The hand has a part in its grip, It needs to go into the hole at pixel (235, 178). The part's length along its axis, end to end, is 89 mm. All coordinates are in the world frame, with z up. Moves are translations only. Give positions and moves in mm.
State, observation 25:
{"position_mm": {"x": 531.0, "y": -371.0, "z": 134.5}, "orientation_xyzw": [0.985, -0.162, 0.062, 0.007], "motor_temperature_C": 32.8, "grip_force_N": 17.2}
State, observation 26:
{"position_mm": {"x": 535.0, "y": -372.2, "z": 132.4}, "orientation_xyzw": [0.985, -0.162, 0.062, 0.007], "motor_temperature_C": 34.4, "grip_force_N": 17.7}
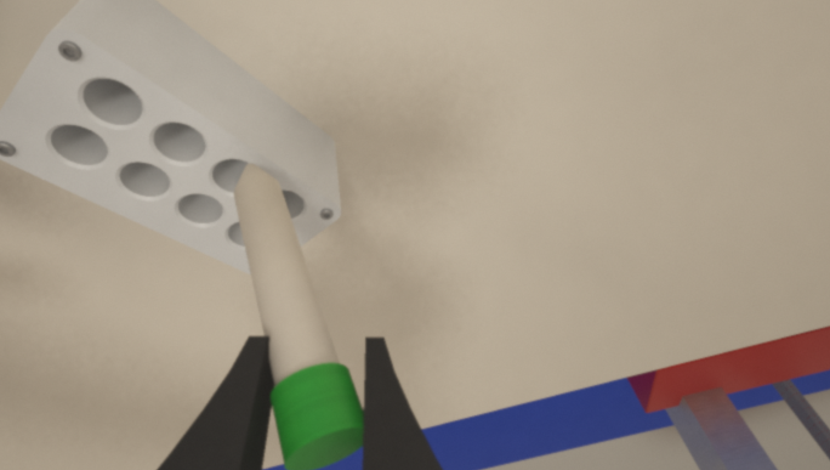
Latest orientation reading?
[0.985, -0.162, 0.062, 0.007]
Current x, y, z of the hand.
{"x": 535.0, "y": -372.2, "z": 132.4}
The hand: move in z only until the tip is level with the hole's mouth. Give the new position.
{"x": 535.0, "y": -372.2, "z": 131.8}
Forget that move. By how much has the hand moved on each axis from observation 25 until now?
{"x": 4.0, "y": -1.2, "z": -2.1}
